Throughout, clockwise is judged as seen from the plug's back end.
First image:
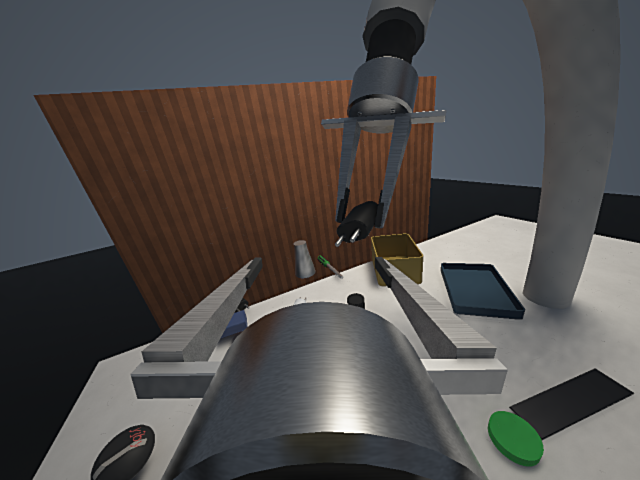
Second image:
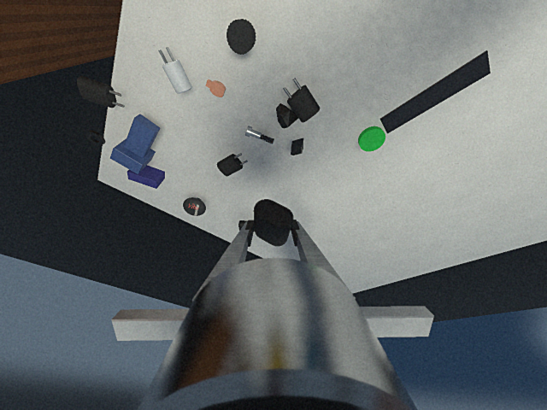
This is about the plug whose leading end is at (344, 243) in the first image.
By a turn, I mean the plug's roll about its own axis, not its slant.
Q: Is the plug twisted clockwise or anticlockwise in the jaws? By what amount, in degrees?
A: clockwise, 30 deg
